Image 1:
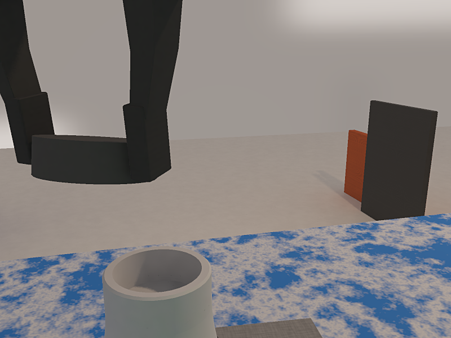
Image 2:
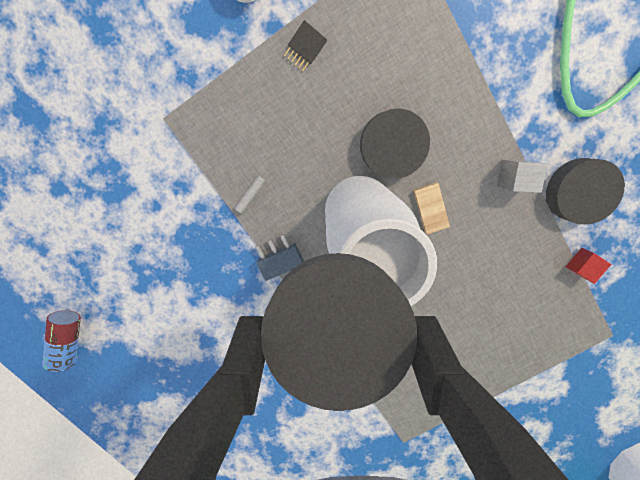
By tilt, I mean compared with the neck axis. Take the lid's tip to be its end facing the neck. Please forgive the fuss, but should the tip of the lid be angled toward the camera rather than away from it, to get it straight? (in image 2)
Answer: Yes

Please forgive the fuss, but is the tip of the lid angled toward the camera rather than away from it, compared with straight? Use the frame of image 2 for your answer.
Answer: No

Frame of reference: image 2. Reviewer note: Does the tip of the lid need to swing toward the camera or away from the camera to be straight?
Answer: The tip needs to swing 10° toward the camera.

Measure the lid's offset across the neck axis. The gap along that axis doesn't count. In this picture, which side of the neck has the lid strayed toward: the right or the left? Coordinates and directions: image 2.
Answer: It has strayed toward the left.

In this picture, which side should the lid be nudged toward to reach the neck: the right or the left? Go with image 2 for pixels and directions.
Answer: It should be nudged toward the right.
